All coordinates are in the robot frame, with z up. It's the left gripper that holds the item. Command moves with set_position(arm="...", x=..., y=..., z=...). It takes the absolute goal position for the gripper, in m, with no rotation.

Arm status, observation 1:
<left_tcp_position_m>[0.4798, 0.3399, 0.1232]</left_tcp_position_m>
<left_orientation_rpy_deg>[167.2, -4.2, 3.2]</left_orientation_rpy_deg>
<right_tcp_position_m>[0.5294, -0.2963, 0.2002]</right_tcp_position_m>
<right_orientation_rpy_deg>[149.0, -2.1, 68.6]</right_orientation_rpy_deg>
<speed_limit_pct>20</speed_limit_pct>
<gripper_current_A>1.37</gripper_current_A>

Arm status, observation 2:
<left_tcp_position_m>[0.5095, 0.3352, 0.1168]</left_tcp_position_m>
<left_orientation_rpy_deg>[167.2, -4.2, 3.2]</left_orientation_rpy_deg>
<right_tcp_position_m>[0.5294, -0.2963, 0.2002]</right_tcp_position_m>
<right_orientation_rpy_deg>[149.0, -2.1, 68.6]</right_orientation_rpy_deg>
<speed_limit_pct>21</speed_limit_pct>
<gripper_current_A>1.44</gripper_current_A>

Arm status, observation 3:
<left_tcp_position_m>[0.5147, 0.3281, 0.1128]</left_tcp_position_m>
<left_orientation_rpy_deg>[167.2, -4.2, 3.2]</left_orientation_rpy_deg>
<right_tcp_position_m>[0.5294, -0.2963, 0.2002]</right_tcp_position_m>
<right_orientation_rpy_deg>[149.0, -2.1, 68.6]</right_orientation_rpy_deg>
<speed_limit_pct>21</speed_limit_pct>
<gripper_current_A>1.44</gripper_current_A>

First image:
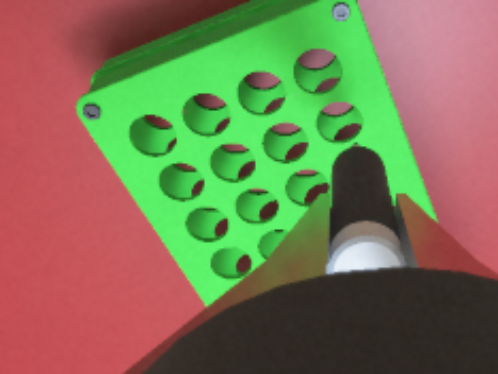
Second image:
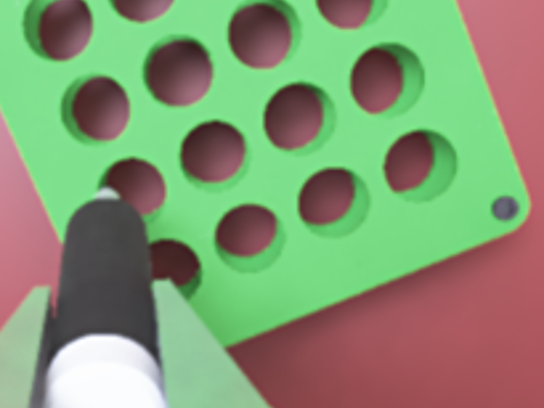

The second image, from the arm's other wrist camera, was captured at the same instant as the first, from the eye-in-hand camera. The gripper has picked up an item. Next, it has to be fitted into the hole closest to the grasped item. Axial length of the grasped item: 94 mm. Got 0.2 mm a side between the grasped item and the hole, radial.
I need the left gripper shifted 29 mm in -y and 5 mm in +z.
set_position(arm="left", x=0.5147, y=0.2991, z=0.1178)
